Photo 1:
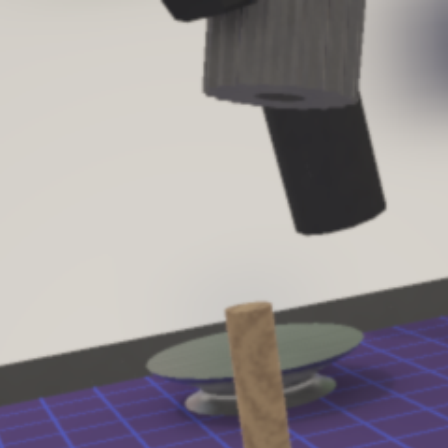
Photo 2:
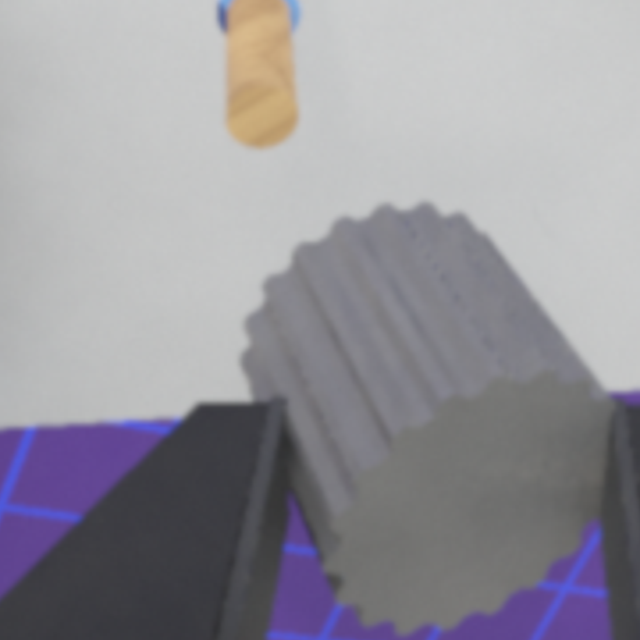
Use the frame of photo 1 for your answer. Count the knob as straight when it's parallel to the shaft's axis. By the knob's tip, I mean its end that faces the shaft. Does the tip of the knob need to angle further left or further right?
Further right
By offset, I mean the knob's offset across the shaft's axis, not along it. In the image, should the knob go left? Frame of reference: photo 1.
Yes
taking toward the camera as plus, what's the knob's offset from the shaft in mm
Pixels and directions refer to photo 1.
-3 mm
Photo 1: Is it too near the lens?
No
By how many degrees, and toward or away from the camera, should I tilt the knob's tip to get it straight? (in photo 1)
9 degrees, away from the camera.
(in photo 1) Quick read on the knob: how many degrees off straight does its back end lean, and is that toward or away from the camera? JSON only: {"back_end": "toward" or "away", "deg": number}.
{"back_end": "away", "deg": 9}
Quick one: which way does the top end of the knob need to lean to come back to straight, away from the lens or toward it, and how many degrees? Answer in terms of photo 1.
Toward the lens, 9°
